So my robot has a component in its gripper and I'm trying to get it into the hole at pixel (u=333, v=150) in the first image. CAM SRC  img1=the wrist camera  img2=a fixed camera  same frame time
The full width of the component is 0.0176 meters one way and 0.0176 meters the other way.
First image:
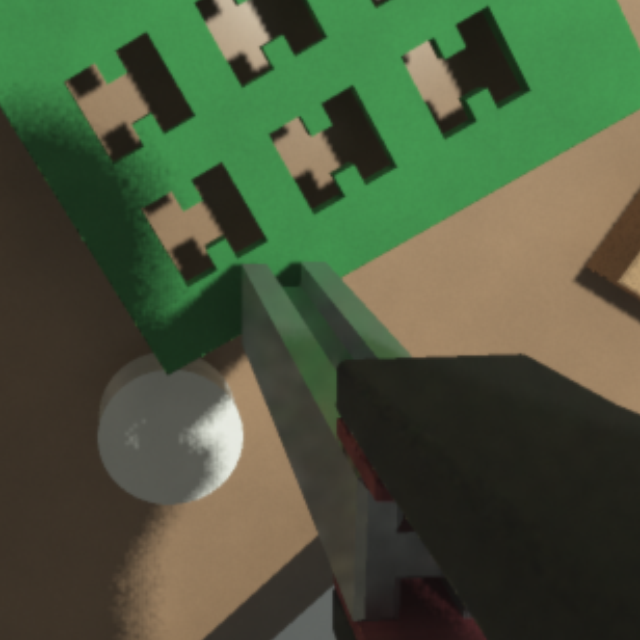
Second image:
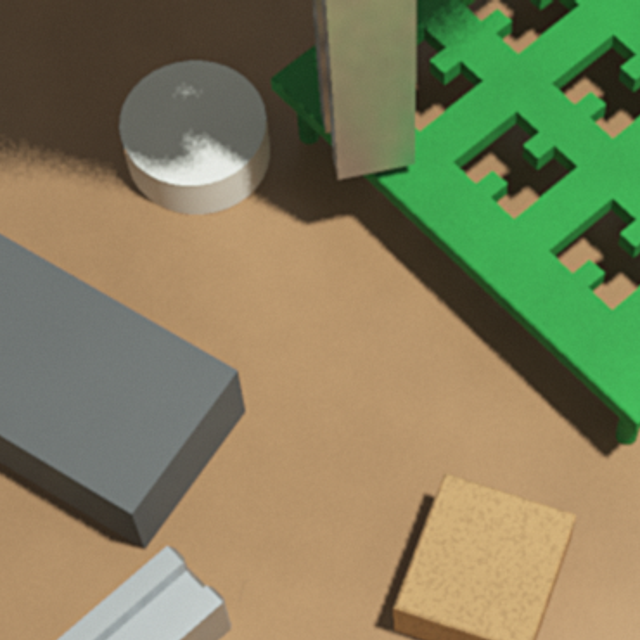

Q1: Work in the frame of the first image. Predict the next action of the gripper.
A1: Roll the component 29° counterclockwise, as seen from its tail end. Move the component 10 mm right and 32 mm up in the image. Then slide it straight in.
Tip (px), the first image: (282, 301)
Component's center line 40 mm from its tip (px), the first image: (325, 371)
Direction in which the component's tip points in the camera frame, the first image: [-0.01, -0.20, 0.98]
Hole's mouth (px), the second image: (515, 164)
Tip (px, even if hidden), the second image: (368, 141)
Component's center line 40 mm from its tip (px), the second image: (363, 27)
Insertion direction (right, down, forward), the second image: [-0.01, 0.33, 0.94]
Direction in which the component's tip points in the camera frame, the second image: [-0.01, 0.33, 0.94]
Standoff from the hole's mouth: 4 mm
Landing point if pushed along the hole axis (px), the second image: (368, 150)
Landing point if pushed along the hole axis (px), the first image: (279, 296)
